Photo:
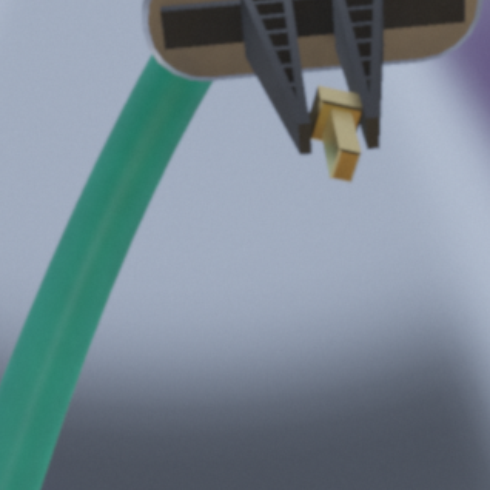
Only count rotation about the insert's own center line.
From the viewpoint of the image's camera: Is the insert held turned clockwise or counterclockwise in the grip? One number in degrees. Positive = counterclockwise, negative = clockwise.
-19
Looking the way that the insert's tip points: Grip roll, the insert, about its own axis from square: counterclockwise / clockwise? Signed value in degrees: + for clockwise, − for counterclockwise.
-19
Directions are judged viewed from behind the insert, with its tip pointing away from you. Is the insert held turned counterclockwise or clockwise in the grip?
Counterclockwise
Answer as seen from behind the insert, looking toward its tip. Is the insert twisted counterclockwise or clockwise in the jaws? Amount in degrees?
Counterclockwise, 19 deg
